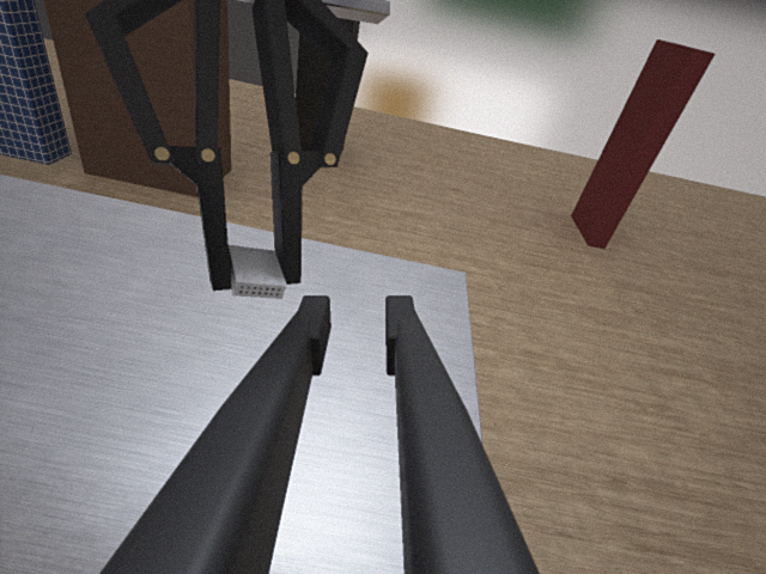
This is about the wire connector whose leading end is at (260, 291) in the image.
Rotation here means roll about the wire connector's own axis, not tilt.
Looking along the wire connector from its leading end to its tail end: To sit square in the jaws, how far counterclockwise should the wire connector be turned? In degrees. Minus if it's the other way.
12
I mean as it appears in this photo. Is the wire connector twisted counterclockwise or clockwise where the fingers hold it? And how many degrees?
Clockwise, 12°
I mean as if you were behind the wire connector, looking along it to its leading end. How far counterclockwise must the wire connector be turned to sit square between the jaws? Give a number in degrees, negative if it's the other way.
-12
